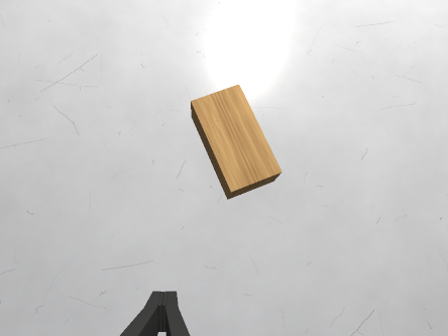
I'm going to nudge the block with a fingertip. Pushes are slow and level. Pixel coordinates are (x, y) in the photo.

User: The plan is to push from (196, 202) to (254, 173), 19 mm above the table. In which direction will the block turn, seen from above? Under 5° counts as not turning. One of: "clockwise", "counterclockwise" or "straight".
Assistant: counterclockwise

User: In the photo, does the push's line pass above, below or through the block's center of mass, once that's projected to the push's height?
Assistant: Below it

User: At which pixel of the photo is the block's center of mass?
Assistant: (233, 142)

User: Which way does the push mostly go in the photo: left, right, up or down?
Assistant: right
